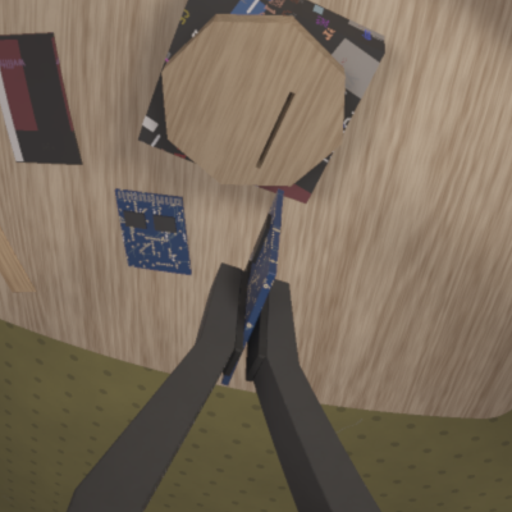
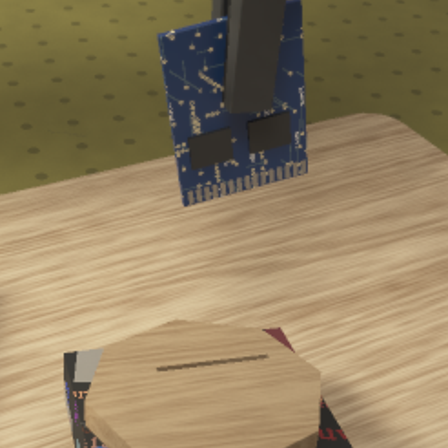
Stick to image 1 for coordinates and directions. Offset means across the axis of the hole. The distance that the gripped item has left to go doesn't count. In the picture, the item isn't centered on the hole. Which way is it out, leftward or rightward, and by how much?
Leftward, 1 mm

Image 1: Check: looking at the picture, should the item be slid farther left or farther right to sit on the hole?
Farther right

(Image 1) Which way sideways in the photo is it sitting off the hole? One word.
left

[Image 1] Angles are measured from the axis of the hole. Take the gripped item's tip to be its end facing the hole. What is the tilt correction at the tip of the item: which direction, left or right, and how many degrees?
Left, 2°

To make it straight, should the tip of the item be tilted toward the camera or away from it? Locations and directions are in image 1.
The tip should be tilted 12° toward the camera.

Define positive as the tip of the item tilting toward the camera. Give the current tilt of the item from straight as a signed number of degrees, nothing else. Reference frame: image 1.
-12

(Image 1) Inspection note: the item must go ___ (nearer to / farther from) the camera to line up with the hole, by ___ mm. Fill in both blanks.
Nearer to, 5 mm
